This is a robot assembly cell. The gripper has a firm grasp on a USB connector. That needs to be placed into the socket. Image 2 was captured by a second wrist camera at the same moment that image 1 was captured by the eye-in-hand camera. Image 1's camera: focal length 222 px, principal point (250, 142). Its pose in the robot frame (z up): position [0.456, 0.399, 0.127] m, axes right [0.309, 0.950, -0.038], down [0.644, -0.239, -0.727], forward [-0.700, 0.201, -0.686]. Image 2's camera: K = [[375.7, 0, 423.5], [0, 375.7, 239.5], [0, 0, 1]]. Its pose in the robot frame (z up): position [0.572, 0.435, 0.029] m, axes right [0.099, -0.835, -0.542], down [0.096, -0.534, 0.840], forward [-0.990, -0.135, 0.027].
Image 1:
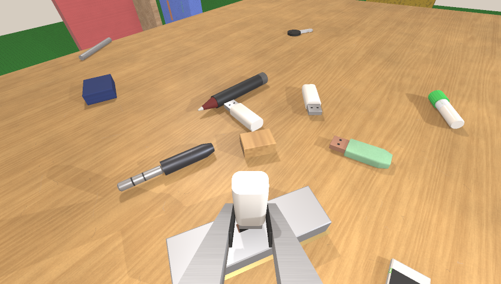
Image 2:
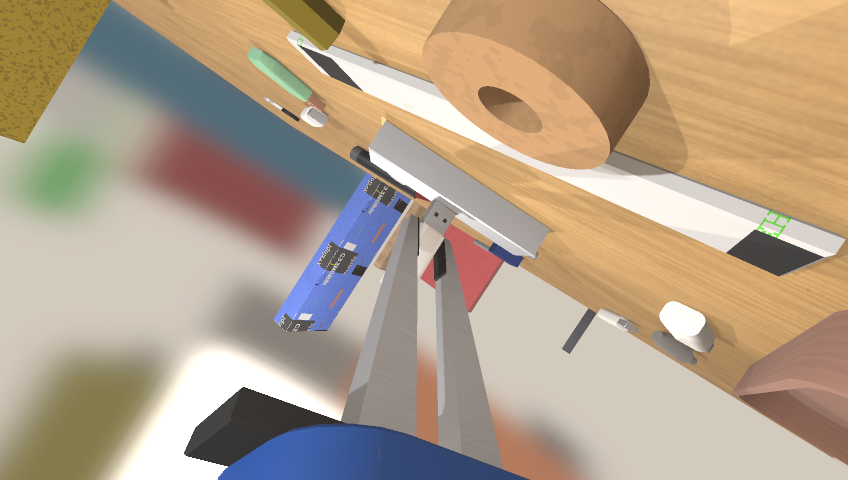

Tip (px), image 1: (250, 224)
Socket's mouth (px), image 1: (248, 224)
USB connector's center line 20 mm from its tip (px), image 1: (250, 209)
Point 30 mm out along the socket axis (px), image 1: (247, 197)
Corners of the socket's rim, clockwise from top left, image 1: (235, 224), (257, 216), (260, 224), (238, 233)
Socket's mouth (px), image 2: (446, 207)
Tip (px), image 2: (444, 206)
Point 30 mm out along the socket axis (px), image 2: (411, 262)
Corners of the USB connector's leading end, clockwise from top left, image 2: (433, 199), (437, 199), (456, 214), (451, 213)
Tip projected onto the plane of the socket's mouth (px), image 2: (445, 206)
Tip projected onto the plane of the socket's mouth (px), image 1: (250, 224)

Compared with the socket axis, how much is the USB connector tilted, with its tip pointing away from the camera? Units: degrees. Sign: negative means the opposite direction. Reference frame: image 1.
1.3

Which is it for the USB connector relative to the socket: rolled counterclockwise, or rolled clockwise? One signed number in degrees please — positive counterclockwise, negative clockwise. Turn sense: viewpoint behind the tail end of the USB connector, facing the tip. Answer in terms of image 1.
-21.5

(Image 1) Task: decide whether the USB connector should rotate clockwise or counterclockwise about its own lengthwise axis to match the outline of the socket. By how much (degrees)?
21.5° counterclockwise

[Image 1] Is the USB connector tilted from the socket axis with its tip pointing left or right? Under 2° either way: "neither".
neither
